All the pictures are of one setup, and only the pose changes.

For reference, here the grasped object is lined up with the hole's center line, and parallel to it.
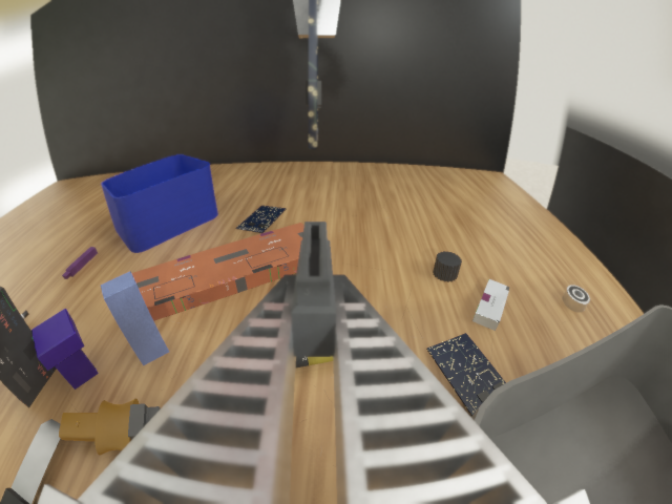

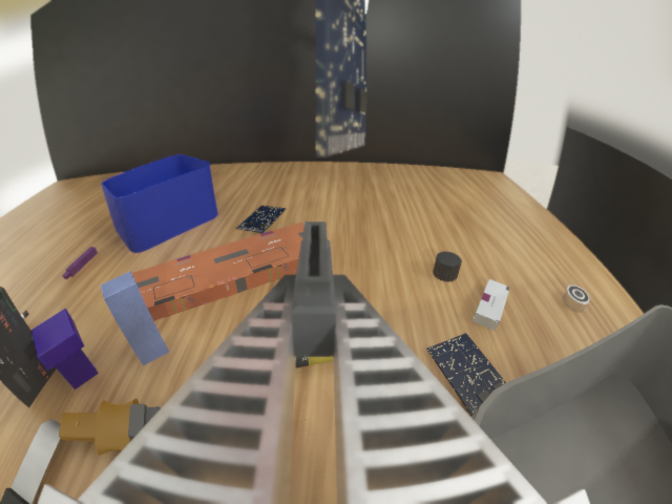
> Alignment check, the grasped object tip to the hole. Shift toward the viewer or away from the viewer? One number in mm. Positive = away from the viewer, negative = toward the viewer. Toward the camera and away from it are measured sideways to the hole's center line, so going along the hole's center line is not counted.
8.0

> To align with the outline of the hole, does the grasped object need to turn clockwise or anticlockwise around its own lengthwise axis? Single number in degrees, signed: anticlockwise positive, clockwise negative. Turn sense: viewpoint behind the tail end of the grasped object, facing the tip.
20.3

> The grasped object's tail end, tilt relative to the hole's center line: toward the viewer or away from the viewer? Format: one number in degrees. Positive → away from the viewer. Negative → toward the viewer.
0.0

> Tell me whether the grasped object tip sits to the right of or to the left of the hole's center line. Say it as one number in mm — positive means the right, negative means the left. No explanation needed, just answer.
8.2

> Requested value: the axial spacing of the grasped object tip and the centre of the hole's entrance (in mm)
28.0

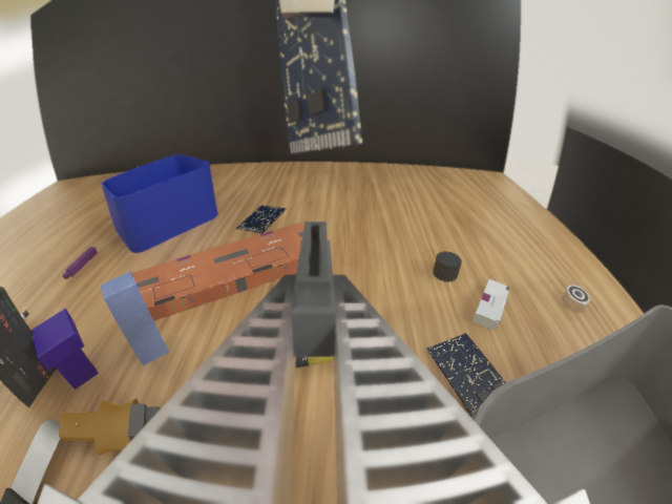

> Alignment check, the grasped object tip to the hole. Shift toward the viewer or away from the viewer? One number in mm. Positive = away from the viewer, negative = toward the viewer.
-2.7

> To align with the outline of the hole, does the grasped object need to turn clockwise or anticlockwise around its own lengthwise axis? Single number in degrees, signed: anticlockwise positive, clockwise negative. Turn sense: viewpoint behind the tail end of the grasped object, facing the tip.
-29.8

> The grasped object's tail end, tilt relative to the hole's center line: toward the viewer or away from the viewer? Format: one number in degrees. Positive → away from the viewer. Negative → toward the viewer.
6.5

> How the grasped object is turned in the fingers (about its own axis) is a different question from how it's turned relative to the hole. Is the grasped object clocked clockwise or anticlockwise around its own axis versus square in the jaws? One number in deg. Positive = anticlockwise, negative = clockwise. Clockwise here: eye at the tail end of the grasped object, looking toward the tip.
30.1

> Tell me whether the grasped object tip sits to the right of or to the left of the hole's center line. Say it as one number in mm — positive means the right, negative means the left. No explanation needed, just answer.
1.4

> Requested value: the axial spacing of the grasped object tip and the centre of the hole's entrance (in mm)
27.0

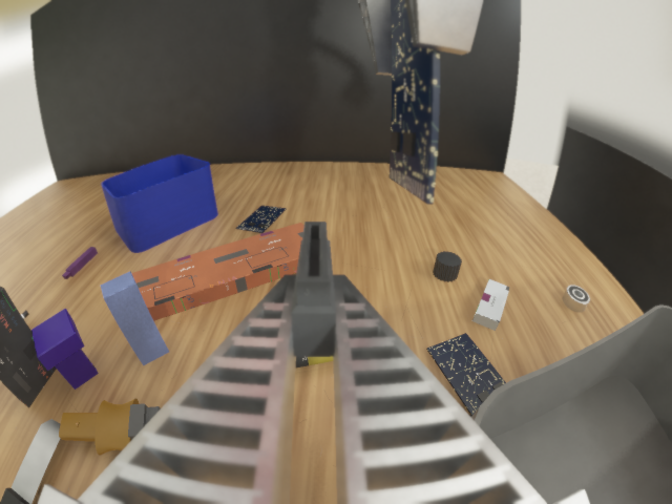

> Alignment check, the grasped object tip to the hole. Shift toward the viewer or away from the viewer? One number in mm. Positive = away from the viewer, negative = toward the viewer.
-4.2

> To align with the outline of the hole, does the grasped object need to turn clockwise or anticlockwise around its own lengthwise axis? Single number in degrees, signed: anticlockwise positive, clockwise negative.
-1.0

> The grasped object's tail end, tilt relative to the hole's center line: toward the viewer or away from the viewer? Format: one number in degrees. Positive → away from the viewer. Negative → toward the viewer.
1.3

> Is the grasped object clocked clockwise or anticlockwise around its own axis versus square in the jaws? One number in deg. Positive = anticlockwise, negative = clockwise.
0.0

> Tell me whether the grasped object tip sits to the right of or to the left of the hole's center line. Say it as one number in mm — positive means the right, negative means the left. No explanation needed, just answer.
26.1

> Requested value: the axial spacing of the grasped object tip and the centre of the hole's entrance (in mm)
16.9

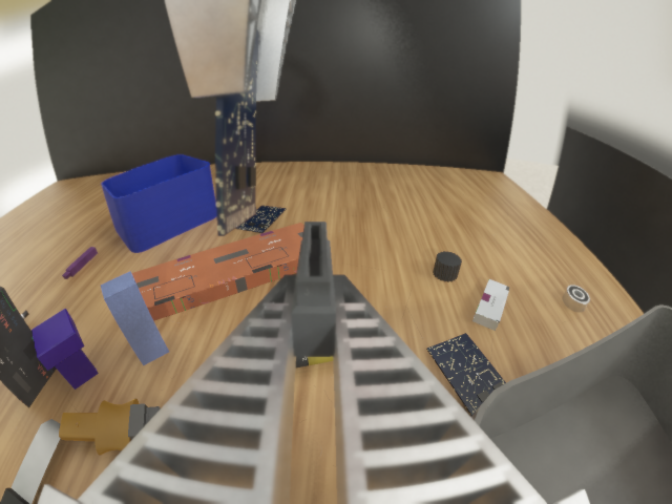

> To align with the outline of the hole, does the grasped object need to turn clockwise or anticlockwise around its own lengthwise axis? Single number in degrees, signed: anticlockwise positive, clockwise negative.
-0.2

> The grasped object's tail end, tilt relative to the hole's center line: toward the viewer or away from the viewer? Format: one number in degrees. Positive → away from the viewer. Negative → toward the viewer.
9.1

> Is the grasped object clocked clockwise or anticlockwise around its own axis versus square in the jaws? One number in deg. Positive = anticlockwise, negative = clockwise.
0.2

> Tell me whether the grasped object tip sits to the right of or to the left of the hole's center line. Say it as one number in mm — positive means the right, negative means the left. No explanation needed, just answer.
-21.1

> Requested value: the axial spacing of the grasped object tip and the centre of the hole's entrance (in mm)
7.3

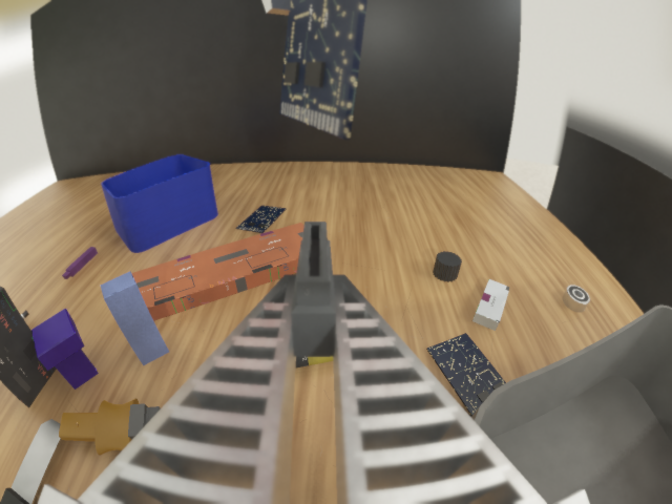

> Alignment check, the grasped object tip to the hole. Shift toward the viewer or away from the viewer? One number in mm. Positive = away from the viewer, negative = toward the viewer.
3.1

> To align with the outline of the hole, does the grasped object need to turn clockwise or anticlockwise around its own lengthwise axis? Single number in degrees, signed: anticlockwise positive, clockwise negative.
-27.7

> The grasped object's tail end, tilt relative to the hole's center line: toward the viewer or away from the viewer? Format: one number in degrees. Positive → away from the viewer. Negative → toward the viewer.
-8.7

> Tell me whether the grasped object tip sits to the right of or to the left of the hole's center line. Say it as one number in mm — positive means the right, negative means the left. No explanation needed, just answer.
-1.6

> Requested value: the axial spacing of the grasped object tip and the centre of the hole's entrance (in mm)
34.4

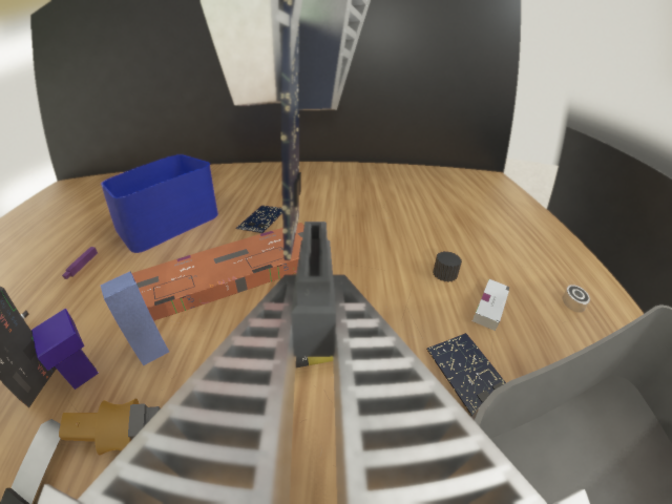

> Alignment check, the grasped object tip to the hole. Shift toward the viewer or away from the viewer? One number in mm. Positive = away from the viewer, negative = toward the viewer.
0.1

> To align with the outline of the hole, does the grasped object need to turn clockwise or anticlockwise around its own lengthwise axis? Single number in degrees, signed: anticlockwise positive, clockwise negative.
-0.4

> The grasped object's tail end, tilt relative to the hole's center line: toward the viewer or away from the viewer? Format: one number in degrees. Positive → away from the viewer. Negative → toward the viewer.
1.1

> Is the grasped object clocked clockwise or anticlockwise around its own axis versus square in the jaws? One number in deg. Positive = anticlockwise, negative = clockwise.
27.2

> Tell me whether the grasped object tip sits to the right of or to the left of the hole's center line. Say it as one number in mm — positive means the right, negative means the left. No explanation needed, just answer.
-6.2

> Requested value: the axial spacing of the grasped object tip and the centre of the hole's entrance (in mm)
3.3

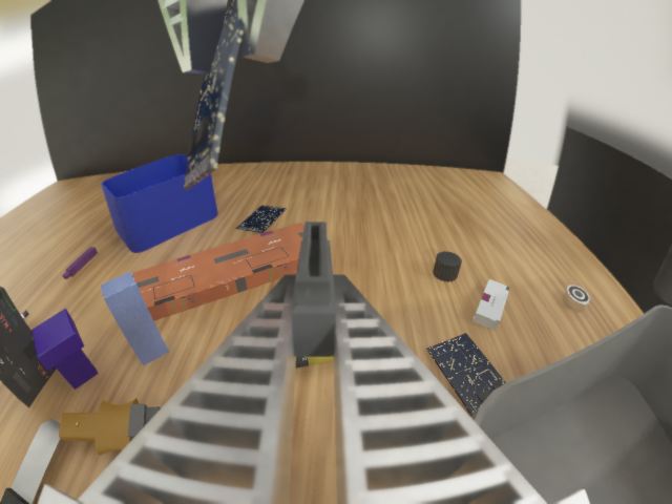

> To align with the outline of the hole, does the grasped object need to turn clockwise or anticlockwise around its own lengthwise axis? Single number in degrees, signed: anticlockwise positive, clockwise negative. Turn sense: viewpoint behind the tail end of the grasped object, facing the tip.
-33.3

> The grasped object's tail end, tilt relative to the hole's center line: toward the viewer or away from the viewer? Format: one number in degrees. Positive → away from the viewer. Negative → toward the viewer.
21.1

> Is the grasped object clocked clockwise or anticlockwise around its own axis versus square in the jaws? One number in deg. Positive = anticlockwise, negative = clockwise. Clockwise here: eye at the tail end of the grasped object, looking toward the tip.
-32.6

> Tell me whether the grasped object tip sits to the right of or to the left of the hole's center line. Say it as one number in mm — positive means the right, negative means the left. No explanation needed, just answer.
-32.2

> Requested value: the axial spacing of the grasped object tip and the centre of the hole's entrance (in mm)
20.5
